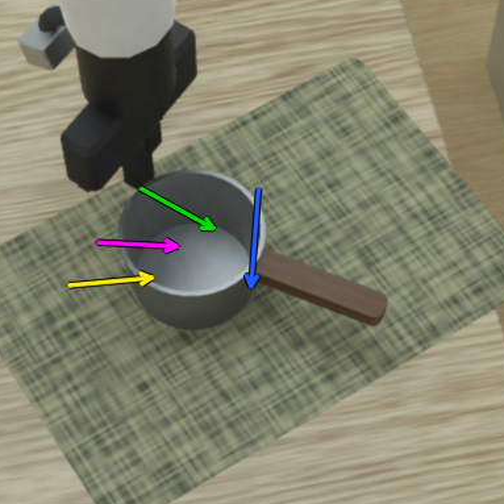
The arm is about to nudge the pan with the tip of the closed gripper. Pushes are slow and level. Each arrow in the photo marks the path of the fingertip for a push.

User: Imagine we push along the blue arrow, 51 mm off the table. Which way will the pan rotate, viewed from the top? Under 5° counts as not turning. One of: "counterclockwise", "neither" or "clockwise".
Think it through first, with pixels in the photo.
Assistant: The push goes from [258, 189] to [251, 286].
In the photo, it goes mostly down.
The center of mass is at [201, 260]. Projected to the push's height, it's at [200, 244].
The push's line passes right of the center of mass.
Pushing down, right of the center of mass, turns it clockwise.
Answer: clockwise
